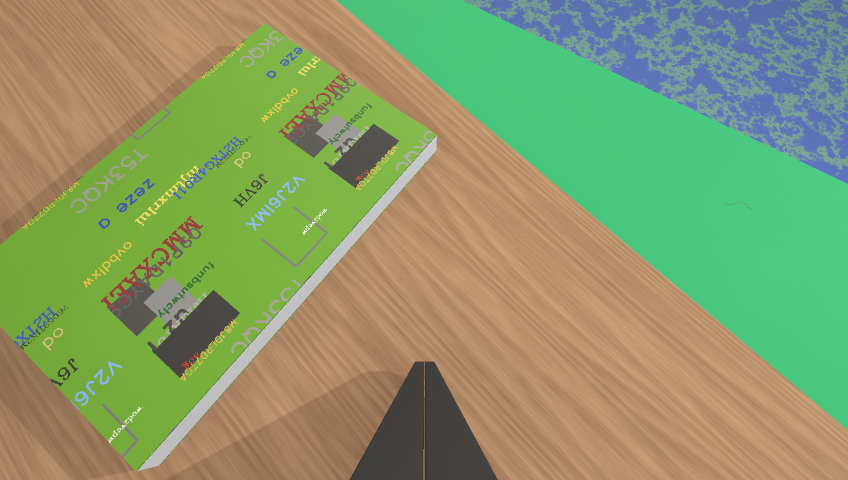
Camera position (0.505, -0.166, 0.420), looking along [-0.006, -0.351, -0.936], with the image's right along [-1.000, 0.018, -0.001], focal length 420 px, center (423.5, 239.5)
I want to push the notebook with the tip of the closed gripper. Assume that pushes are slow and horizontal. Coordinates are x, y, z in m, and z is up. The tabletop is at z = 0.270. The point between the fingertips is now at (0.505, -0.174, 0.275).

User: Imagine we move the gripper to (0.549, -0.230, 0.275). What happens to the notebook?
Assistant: It slides, and turns counterclockwise by about 10° (seen from above).

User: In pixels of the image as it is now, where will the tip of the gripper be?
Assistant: (303, 219)

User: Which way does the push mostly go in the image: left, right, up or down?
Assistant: up
